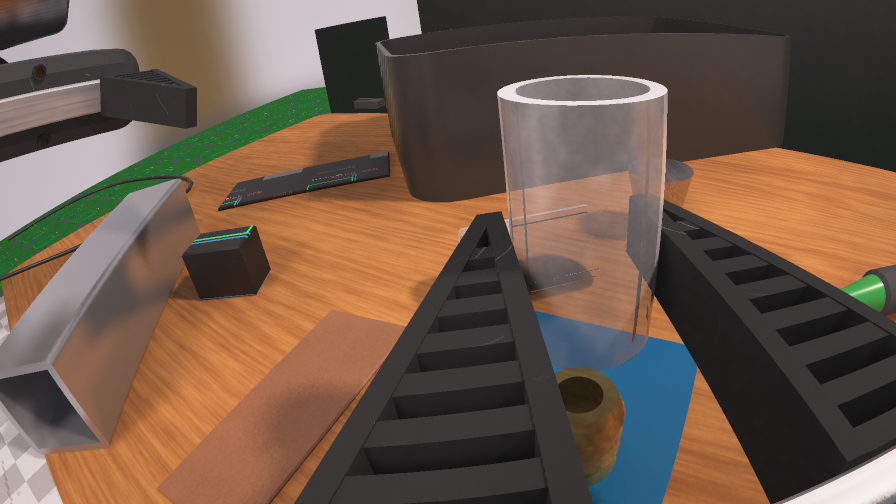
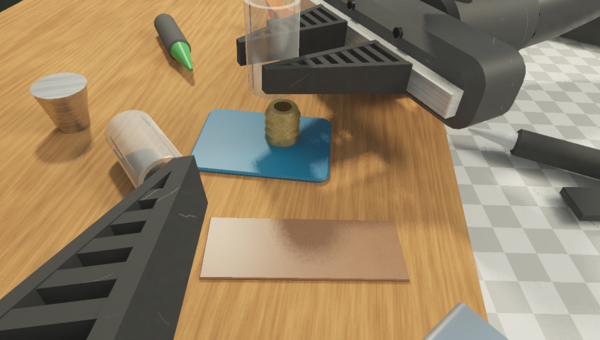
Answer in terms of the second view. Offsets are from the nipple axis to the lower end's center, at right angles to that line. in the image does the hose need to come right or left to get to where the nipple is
right
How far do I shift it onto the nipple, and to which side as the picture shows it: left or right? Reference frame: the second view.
4.7 mm to the right
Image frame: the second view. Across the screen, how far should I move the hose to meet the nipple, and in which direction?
4.7 mm to the right
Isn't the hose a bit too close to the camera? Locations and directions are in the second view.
Yes
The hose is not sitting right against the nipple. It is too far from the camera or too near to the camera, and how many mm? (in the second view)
Too near to the camera, by 0.9 mm.
